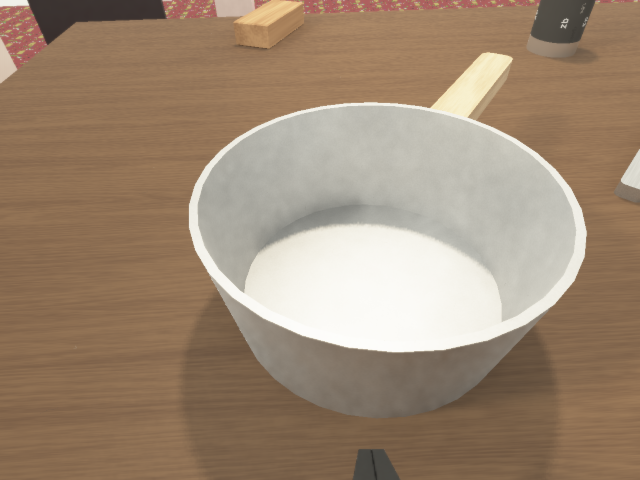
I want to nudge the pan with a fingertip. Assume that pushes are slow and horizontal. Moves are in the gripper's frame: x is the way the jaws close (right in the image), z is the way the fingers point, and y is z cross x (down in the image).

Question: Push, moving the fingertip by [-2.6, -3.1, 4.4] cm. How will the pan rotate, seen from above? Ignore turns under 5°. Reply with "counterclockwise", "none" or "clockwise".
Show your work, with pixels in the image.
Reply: The push goes from [370, 466] to [282, 295].
In the image, it goes mostly up.
The center of mass is at [377, 248]. Projected to the push's height, it's at [384, 187].
The push's line passes left of the center of mass.
Pushing up, left of the center of mass, turns it clockwise.
Answer: clockwise

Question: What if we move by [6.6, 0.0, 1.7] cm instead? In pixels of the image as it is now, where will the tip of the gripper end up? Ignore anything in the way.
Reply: [594, 425]

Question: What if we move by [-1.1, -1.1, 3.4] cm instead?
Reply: [326, 363]
